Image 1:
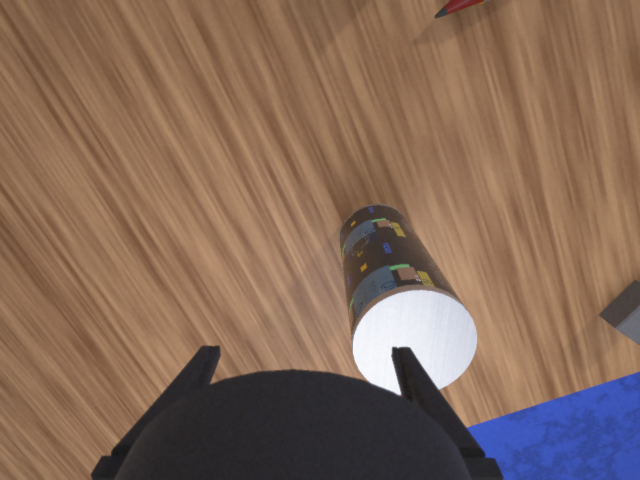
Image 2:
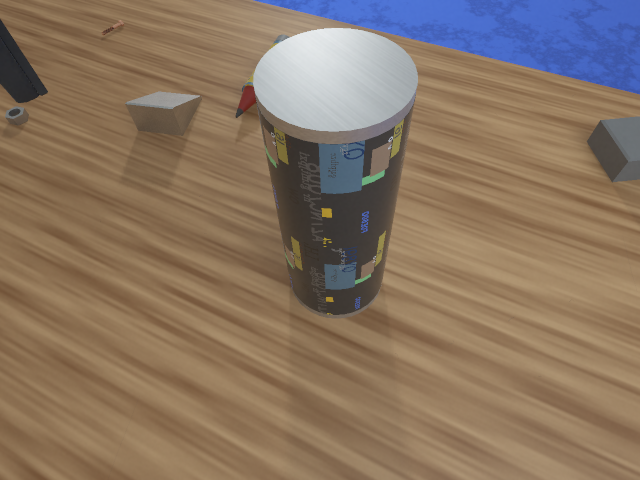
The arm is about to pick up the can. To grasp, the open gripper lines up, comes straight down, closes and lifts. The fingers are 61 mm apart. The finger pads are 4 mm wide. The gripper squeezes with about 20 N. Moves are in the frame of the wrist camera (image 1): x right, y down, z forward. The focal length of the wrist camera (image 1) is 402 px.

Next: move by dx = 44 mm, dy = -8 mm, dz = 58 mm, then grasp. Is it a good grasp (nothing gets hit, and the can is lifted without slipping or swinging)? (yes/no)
yes

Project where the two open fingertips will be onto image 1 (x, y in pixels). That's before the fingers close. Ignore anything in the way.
(337, 302) and (459, 303)

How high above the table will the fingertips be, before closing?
101 mm
